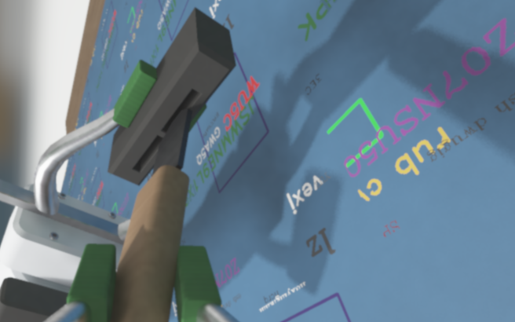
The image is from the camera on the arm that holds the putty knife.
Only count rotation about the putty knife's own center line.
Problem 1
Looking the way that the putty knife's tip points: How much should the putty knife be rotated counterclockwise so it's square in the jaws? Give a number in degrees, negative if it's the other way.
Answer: 29
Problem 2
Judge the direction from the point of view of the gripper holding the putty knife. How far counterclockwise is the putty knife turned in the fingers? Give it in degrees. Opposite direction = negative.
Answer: -29
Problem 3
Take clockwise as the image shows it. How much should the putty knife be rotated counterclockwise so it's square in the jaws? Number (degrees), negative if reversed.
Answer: 29
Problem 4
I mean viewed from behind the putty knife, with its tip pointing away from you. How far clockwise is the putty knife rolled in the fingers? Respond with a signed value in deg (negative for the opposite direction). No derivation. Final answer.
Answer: 29
